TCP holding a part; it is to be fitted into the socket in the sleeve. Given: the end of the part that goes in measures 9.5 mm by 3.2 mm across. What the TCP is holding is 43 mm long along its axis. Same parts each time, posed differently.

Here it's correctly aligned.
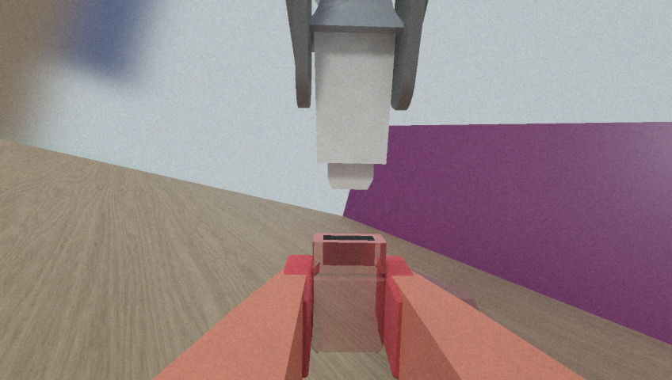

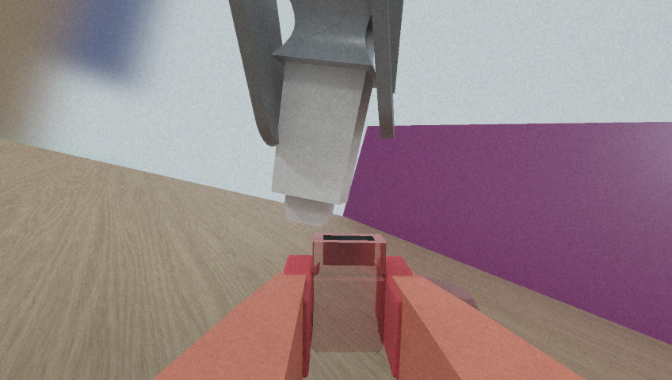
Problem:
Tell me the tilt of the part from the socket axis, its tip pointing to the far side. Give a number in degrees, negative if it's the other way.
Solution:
0

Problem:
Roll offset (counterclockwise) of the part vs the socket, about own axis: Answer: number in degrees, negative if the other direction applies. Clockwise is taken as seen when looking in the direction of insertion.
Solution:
-15

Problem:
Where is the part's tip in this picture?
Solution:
(306, 222)

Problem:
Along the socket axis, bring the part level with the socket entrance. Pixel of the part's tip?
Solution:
(306, 240)

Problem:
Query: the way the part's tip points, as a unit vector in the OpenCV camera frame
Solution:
[-0.17, 0.98, 0.08]

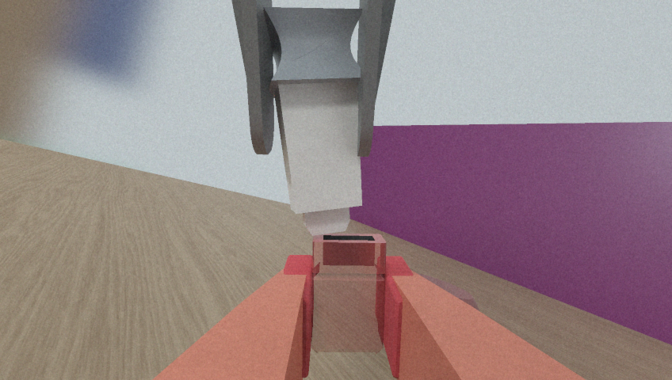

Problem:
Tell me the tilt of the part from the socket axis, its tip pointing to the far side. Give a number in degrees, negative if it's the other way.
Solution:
0

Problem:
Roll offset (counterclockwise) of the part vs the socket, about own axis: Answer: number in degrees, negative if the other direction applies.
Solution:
13

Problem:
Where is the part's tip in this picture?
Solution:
(327, 232)

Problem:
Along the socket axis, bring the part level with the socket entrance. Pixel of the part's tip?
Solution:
(327, 237)

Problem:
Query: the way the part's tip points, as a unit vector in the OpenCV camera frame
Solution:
[0.09, 0.99, 0.08]

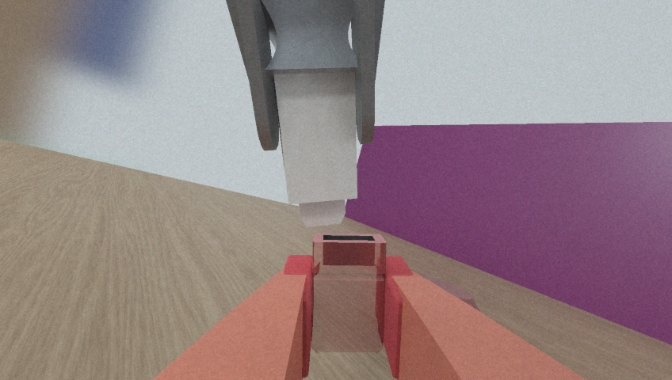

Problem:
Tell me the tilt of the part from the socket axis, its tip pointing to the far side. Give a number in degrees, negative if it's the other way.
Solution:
0

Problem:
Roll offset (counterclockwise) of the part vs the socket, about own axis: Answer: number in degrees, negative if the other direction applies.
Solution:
8

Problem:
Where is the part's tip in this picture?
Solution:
(323, 224)

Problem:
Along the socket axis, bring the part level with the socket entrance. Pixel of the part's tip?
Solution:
(322, 237)

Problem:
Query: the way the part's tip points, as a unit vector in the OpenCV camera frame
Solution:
[0.07, 0.99, 0.09]

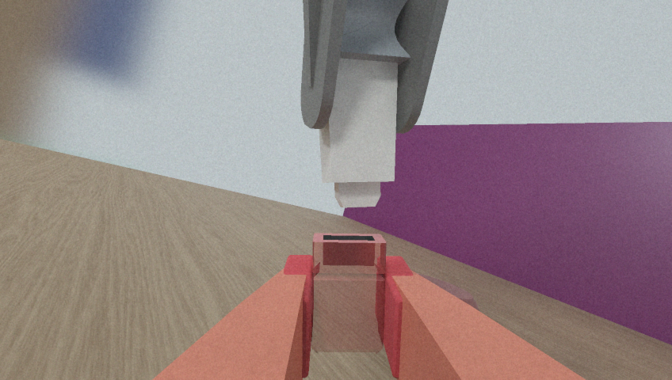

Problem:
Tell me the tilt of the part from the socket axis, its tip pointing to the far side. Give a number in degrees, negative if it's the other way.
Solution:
-4

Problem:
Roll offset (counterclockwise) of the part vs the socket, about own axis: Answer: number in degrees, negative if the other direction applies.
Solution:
14

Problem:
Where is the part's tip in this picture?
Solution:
(357, 206)

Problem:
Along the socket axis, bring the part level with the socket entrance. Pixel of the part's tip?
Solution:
(357, 235)

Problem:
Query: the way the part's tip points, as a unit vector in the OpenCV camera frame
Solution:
[0.02, 1.00, 0.02]

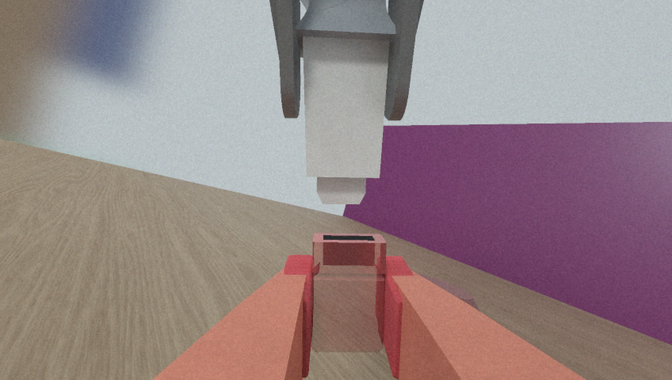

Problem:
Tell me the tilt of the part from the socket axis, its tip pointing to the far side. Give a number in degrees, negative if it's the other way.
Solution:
0

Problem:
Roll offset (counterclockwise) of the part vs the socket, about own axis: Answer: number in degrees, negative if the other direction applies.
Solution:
3

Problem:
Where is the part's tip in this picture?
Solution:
(340, 203)

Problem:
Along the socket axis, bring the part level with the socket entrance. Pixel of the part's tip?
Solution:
(339, 242)

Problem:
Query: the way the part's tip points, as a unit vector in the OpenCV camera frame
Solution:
[-0.02, 1.00, 0.08]

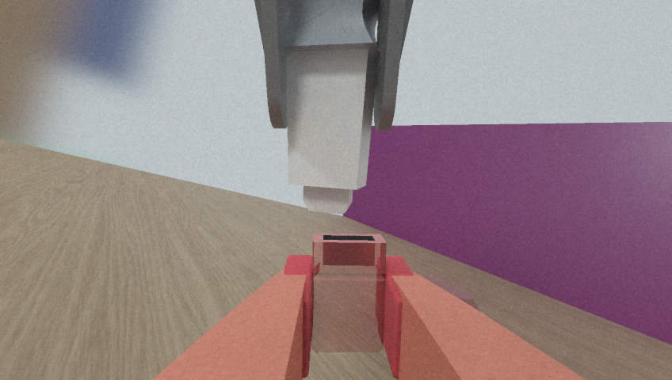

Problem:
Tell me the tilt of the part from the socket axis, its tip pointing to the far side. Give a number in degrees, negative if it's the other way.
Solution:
2

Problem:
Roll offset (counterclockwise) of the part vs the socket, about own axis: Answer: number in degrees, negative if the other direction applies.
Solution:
-18

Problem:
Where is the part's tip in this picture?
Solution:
(327, 211)

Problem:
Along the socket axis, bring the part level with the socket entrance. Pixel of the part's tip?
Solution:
(326, 240)

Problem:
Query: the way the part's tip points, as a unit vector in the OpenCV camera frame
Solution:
[-0.04, 0.99, 0.12]

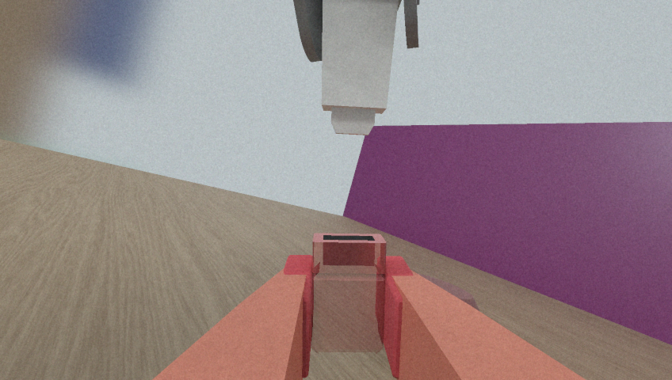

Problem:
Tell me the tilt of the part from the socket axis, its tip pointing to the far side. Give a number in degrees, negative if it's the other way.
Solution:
0

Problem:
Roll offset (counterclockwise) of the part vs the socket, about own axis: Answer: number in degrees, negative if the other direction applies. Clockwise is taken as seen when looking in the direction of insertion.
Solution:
-2

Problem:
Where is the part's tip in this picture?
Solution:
(351, 134)

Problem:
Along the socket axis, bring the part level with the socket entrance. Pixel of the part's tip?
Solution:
(349, 233)

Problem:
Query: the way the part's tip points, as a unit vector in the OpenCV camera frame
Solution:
[-0.06, 1.00, 0.08]
